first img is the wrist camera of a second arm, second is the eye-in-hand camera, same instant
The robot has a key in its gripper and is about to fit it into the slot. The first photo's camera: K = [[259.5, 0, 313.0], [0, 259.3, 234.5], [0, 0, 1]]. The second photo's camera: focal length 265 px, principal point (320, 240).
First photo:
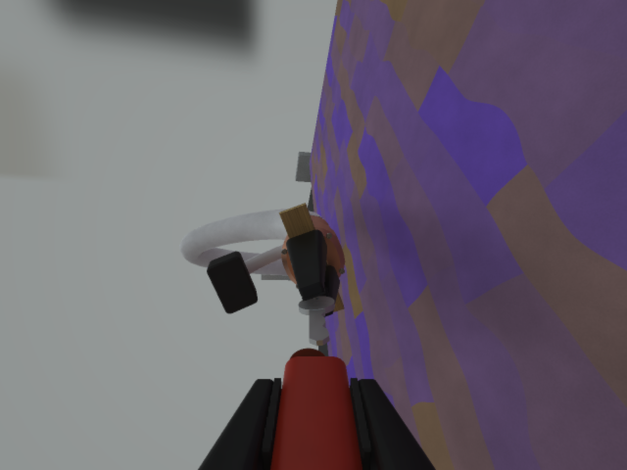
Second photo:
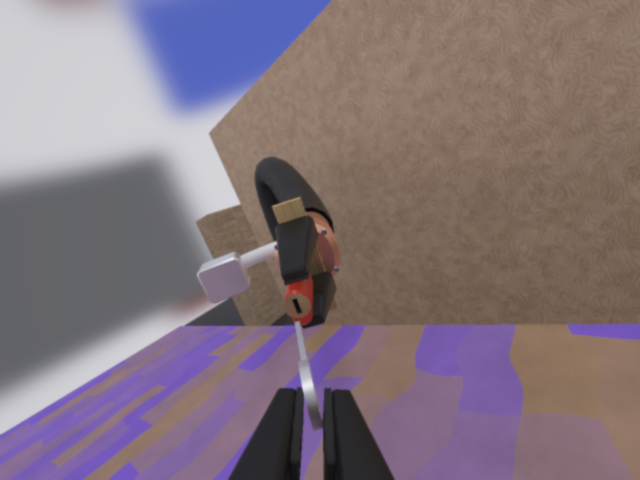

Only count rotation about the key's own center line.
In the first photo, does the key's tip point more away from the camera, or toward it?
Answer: Toward
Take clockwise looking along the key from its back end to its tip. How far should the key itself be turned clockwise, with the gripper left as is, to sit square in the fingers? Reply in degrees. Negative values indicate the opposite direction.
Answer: 14
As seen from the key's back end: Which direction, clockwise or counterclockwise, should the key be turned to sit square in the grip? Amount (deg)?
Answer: Clockwise, 14 degrees
